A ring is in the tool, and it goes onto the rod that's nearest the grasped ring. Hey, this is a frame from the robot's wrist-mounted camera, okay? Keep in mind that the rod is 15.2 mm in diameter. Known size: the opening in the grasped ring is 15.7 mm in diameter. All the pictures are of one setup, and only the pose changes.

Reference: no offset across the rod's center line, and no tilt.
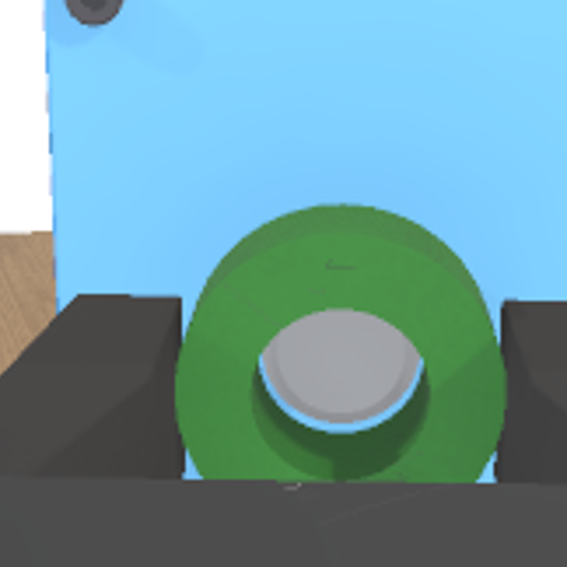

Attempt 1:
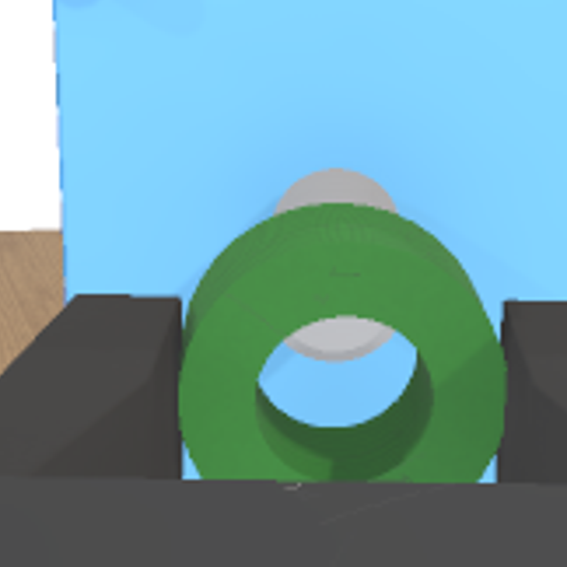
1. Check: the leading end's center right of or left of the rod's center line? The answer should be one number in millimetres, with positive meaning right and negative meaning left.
0.1

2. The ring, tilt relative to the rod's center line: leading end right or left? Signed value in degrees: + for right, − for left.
-4.2

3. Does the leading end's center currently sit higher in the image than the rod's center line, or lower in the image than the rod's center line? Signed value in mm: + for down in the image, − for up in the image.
2.7

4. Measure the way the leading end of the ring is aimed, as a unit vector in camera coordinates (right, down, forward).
[-0.07, -0.38, 0.92]
